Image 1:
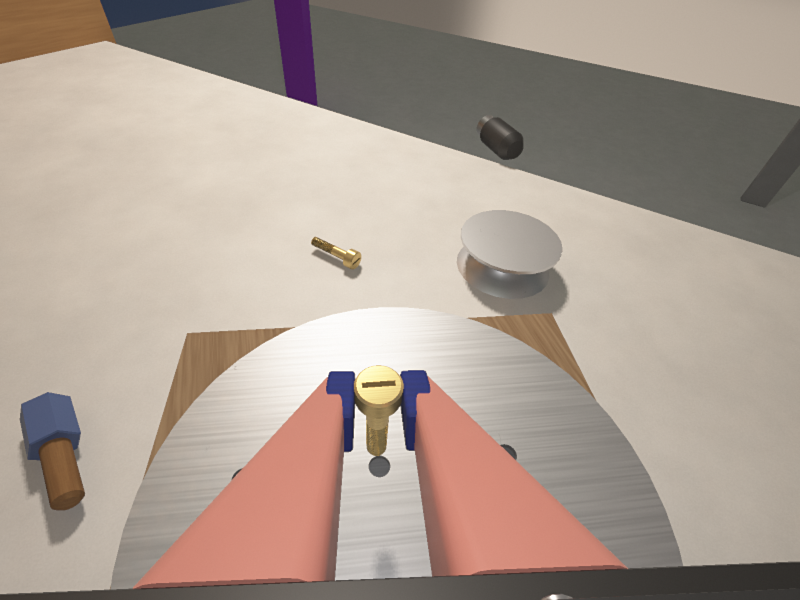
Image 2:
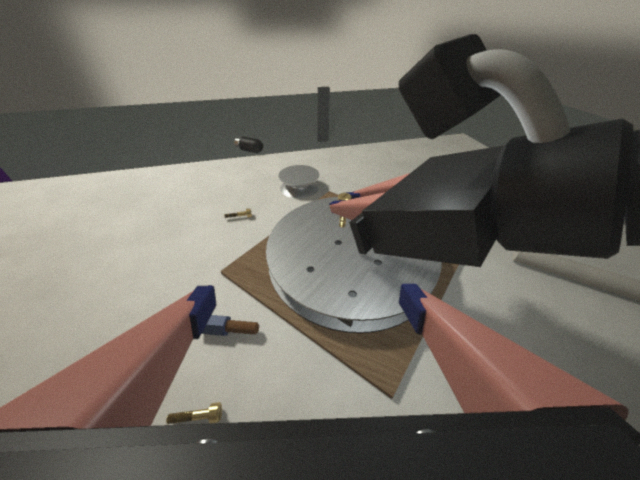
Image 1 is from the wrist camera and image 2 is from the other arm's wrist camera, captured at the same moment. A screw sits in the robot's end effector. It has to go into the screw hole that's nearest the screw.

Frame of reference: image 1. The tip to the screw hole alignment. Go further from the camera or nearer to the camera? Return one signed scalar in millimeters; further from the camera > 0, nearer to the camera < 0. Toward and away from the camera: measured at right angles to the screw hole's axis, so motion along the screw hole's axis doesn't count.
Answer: 4.4
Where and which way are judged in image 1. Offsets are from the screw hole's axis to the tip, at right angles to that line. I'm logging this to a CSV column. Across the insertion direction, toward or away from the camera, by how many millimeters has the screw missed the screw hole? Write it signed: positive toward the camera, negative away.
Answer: 4.4
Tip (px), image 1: (376, 446)
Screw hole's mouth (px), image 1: (379, 466)
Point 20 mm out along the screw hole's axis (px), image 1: (380, 439)
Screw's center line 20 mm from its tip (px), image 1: (377, 411)
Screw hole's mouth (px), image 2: (338, 242)
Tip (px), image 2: (342, 225)
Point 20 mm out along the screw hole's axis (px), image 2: (339, 227)
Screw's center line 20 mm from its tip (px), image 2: (343, 208)
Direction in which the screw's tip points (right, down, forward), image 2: [0.00, 0.74, 0.67]
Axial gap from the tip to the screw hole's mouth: 24.8 mm
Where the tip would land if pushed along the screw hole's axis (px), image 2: (340, 245)
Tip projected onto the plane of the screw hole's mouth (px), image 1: (375, 479)
